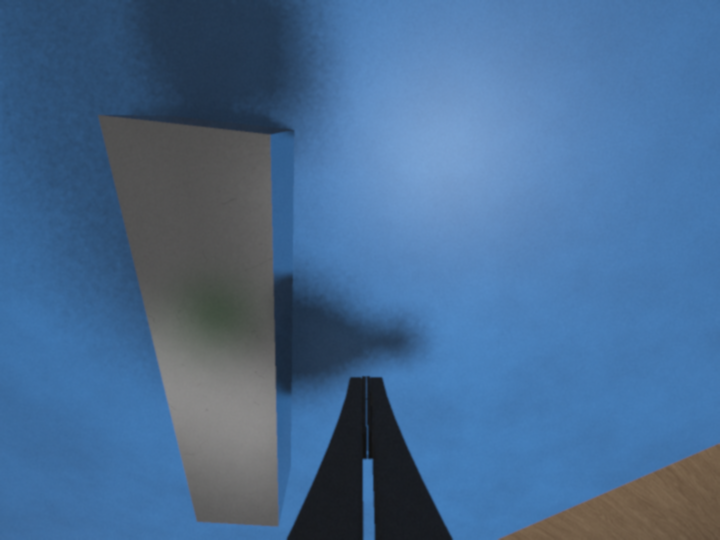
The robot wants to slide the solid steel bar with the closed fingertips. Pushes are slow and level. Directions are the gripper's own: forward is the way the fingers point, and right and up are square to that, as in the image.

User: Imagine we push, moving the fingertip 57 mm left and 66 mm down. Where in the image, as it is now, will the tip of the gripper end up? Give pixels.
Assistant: (255, 483)

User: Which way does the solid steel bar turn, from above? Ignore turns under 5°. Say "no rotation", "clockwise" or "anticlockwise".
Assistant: clockwise
